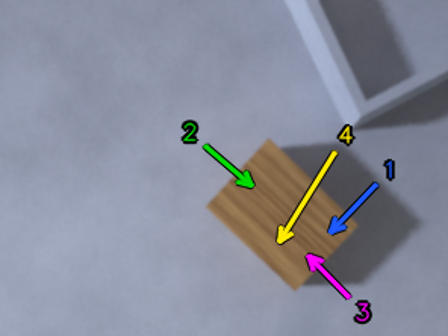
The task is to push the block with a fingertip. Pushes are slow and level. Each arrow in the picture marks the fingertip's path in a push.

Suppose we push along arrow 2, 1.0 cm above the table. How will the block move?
It slides along with almost no turn.
